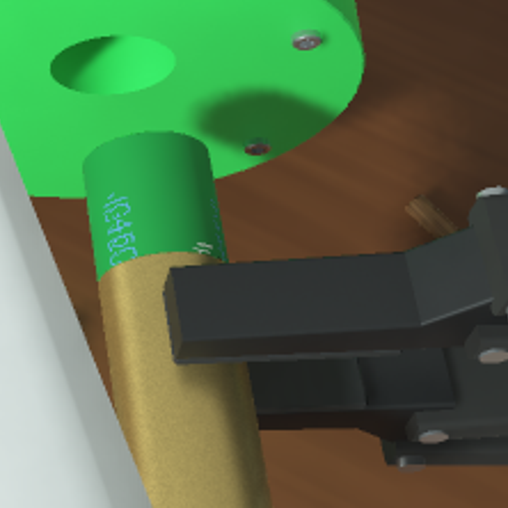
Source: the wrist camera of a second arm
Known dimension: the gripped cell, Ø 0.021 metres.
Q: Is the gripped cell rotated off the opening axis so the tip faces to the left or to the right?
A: left

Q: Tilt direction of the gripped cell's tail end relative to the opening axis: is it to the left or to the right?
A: right

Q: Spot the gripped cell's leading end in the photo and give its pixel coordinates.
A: (145, 159)

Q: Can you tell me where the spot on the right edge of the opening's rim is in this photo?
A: (175, 60)

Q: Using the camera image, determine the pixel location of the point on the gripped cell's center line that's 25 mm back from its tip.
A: (167, 298)

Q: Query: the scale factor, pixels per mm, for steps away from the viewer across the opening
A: 2.7

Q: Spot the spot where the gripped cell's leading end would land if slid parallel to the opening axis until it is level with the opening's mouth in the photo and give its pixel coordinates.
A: (135, 65)

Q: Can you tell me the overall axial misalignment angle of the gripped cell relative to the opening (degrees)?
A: 3
